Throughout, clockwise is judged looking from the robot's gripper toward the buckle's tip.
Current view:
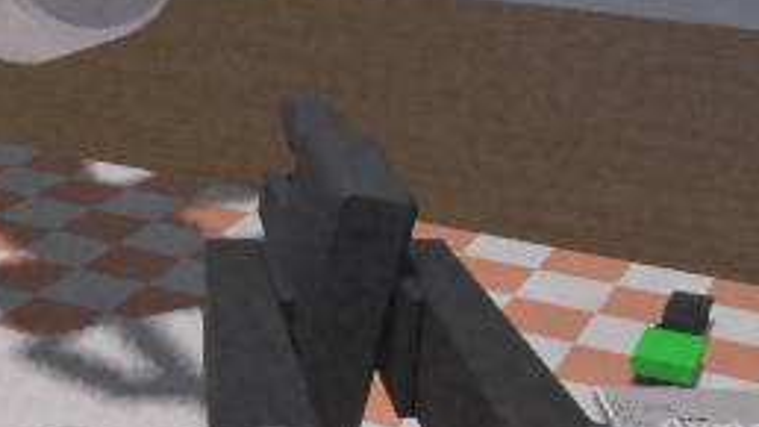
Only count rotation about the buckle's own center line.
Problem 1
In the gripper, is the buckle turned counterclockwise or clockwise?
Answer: clockwise
